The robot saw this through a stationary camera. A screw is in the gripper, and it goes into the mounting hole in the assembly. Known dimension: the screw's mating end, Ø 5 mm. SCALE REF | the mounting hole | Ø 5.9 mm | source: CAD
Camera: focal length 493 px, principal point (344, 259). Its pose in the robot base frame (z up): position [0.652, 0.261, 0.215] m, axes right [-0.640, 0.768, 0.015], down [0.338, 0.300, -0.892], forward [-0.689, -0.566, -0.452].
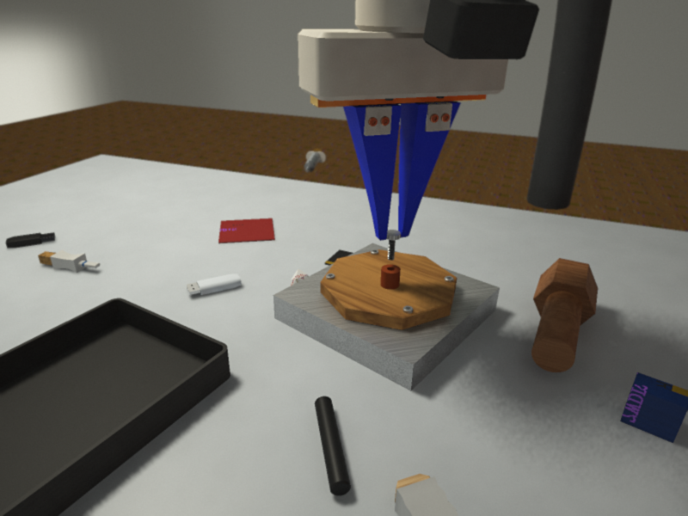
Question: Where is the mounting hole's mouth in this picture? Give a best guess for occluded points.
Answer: (390, 268)
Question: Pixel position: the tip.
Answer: (390, 259)
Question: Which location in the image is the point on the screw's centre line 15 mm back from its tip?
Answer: (392, 240)
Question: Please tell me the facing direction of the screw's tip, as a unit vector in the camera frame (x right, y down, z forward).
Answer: [-0.02, 0.89, 0.45]
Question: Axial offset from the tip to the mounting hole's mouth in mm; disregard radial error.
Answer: 5.4 mm
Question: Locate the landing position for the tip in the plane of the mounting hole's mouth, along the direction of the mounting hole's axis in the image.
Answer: (390, 265)
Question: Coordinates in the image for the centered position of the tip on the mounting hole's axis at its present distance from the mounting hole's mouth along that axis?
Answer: (391, 262)
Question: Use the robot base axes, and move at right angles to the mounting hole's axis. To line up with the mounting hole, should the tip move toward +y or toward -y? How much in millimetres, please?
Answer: +y, 3.2 mm
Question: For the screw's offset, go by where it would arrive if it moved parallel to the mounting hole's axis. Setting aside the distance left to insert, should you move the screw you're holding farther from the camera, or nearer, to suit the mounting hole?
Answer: Nearer
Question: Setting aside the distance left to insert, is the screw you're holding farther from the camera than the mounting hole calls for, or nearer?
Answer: Farther
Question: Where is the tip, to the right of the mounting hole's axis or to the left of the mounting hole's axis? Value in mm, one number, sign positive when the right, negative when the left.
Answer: -0.5
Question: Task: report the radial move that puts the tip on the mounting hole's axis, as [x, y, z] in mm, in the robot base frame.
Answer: [4.0, 3.2, 0.0]
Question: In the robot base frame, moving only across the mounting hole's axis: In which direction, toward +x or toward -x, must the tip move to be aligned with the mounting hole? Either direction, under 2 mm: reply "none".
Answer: +x
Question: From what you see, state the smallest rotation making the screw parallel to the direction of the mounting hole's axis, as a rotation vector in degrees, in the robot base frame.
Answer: [0, 0, 0]
